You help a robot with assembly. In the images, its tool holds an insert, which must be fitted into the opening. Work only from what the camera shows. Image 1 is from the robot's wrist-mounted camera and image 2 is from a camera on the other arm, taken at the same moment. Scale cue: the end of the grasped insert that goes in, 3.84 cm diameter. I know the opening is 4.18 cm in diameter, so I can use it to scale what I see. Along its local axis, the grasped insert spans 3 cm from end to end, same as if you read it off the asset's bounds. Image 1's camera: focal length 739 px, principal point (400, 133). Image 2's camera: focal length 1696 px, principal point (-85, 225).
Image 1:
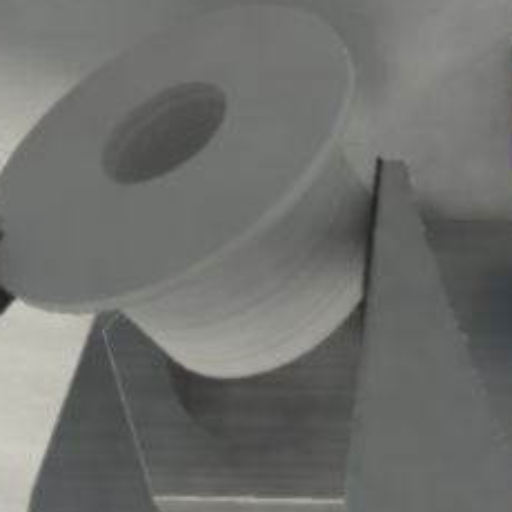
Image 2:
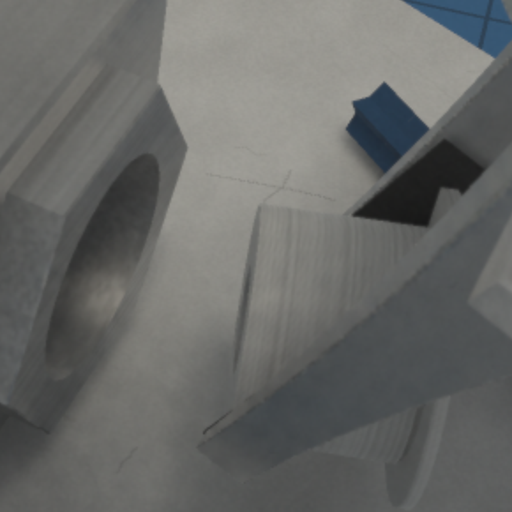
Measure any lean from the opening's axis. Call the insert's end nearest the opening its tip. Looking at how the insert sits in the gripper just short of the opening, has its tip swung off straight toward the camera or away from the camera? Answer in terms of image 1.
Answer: Its tip has swung 7° toward the camera.

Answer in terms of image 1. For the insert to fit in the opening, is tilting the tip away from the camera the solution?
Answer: Yes

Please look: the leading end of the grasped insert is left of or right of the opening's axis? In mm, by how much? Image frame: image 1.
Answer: 0.5 mm left

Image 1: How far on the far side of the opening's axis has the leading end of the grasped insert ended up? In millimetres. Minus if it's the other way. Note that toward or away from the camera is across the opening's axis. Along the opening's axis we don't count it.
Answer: -2.2

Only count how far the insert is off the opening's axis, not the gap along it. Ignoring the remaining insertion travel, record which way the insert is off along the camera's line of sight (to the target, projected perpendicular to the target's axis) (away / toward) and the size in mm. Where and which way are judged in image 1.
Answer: Toward, 2.2 mm

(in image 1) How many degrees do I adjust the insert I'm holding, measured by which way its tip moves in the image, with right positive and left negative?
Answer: -18°

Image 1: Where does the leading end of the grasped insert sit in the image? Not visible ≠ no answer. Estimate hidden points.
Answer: (266, 261)

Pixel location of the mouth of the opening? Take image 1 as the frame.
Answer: (284, 333)

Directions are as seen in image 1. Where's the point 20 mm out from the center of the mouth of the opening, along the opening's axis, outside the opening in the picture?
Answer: (271, 269)

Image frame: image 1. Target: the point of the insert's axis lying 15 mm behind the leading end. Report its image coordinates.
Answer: (219, 201)

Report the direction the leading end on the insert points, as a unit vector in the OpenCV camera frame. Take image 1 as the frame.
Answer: [0.33, 0.68, 0.65]

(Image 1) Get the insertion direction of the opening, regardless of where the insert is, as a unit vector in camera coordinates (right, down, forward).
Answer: [0.00, 0.71, 0.70]

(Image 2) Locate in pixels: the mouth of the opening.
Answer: (104, 267)

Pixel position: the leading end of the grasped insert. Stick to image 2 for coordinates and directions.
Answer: (242, 319)

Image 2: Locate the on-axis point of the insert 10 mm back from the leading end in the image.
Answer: (303, 329)

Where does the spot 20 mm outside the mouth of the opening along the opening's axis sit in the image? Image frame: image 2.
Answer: (211, 314)

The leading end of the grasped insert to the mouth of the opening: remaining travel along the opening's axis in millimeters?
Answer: 25.2 mm

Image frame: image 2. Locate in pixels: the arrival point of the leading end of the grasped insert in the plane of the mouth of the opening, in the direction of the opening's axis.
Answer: (104, 259)

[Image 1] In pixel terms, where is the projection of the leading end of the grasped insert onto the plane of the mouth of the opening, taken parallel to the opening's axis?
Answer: (283, 344)
